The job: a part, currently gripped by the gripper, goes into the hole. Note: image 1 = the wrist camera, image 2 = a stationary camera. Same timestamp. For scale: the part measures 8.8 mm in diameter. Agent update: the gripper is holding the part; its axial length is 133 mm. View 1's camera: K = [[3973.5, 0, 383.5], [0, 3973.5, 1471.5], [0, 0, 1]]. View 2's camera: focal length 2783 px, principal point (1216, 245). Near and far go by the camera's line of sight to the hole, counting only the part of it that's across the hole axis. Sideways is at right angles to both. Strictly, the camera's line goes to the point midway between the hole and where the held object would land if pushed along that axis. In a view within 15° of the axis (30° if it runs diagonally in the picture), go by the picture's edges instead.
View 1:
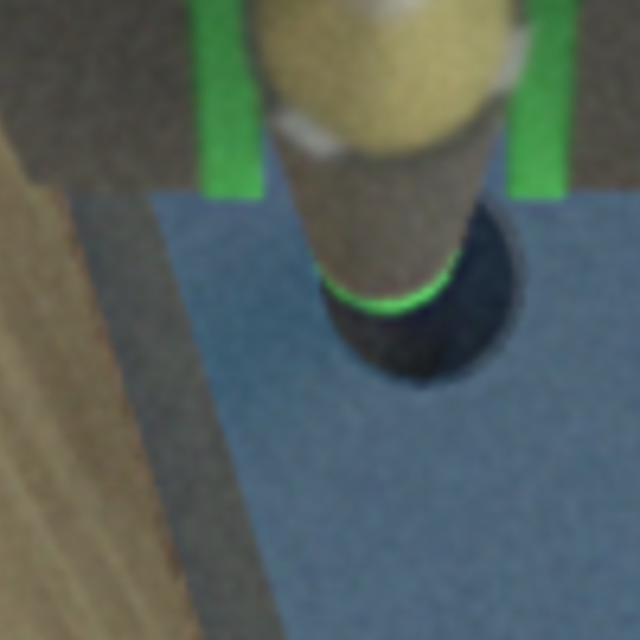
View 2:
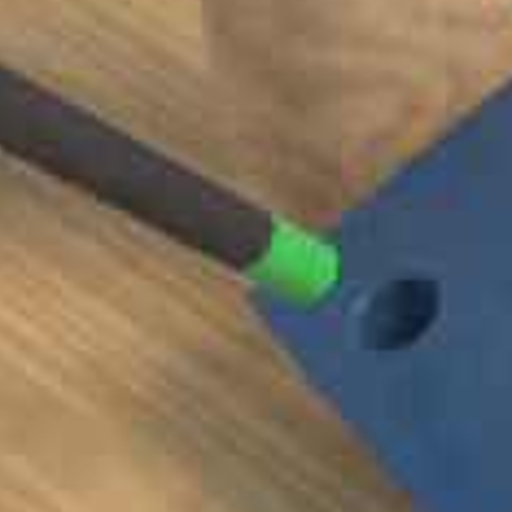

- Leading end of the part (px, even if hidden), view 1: (383, 233)
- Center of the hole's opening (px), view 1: (419, 275)
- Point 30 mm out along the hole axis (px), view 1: (530, 184)
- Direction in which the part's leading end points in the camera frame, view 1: [0.00, -0.25, 0.97]
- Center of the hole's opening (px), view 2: (395, 311)
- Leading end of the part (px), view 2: (315, 276)
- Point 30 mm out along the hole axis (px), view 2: (278, 188)
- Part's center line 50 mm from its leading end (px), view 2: (37, 126)
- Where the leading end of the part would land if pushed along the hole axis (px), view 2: (364, 327)
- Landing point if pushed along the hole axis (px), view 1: (343, 269)
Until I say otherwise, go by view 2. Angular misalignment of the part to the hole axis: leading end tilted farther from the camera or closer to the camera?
Farther
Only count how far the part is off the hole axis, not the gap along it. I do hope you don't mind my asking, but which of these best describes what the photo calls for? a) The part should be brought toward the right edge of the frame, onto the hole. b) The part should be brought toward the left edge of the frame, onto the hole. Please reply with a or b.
a
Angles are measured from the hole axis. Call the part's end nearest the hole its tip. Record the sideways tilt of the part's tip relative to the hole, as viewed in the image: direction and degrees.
Right, 12.8°
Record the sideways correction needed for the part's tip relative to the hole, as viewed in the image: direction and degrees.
Left, 12.8°
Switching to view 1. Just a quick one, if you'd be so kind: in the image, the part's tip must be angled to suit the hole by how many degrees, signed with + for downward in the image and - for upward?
+6.8°
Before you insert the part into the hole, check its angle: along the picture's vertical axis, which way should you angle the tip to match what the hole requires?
Down
